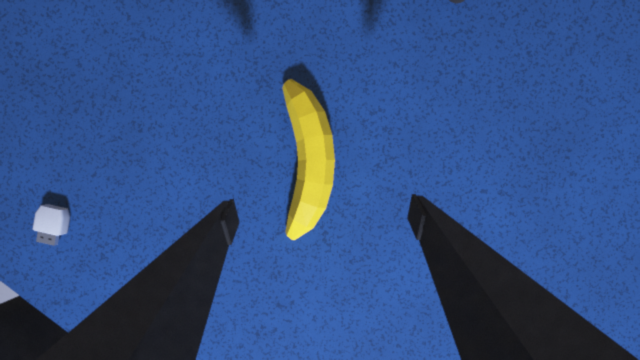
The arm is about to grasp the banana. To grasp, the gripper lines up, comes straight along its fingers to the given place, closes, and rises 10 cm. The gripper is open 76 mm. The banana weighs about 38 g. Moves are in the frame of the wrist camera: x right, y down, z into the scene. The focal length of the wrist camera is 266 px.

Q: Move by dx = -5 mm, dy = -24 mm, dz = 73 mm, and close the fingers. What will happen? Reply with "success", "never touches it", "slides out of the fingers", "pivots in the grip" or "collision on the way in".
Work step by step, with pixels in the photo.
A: Open fingertips: [261, 165] and [367, 162]
Their height above the table: 12 mm
Way in: clear.
The fingers overlap it by 16 mm from their tips.
Width at the pads: 26 mm
Once gripped, the pads press on it about 10° from head-on.
Weight: about 38 g
Center of mass: [309, 160]
The pads can hold that.
Answer: success

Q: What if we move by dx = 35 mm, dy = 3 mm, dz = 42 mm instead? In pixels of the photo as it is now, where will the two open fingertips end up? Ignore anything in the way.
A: [317, 207] and [444, 203]

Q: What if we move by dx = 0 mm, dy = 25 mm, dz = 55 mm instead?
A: [263, 239] and [380, 236]

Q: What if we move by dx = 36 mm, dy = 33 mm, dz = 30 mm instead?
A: [318, 262] and [455, 259]

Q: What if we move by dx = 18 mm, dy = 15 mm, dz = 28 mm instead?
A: [285, 231] and [424, 227]

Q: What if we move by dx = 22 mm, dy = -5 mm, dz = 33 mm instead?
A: [294, 195] and [429, 191]

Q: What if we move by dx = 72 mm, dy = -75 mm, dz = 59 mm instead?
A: [372, 87] and [487, 83]
